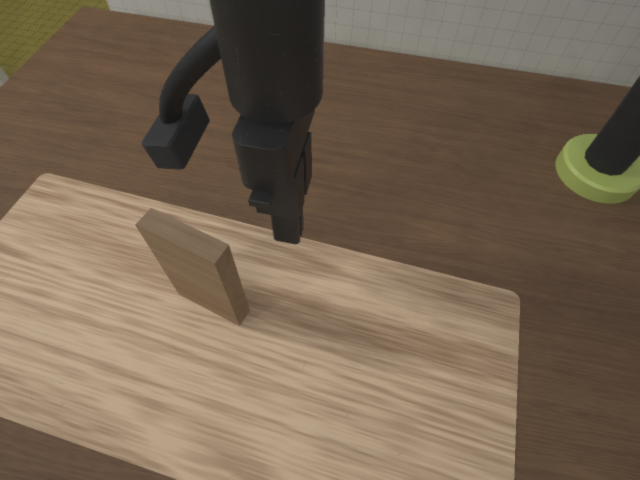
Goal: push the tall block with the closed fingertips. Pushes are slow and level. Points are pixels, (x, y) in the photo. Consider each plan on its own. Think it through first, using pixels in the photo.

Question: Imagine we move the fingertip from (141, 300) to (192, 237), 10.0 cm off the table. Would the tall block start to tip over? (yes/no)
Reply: Center of mass: (200, 273)
The push is 10.0 cm up, and the edge of the base is 0.9 cm past the center of mass.
Tipping takes table friction over about 0.1, and most tables have more.
Answer: yes

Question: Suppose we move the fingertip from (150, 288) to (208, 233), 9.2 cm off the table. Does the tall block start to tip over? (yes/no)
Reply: Center of mass: (200, 273)
The push is 9.2 cm up, and the edge of the base is 0.9 cm past the center of mass.
Tipping takes table friction over about 0.1, and most tables have more.
Answer: yes
